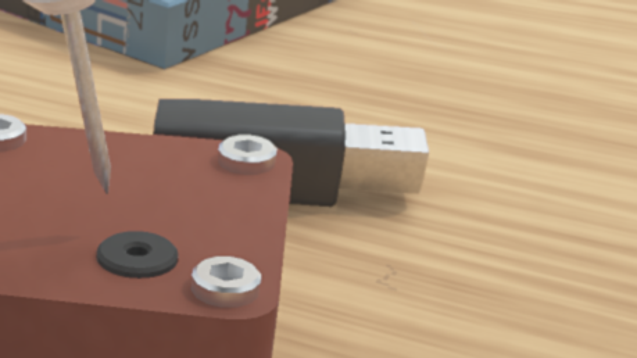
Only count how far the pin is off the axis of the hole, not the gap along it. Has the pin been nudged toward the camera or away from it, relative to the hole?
Away from it
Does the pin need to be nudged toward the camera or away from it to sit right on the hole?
Toward it
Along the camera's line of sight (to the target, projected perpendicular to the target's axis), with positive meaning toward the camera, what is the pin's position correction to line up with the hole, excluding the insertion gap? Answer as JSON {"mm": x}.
{"mm": 5.1}
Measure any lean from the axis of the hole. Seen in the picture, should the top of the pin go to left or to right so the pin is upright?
right
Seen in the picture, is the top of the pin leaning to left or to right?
left
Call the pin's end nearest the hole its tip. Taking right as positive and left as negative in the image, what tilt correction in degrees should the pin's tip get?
-12°
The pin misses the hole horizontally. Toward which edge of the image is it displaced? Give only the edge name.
left
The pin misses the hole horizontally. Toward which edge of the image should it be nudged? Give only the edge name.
right
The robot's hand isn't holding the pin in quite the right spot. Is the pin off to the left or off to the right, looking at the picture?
It's off to the left.
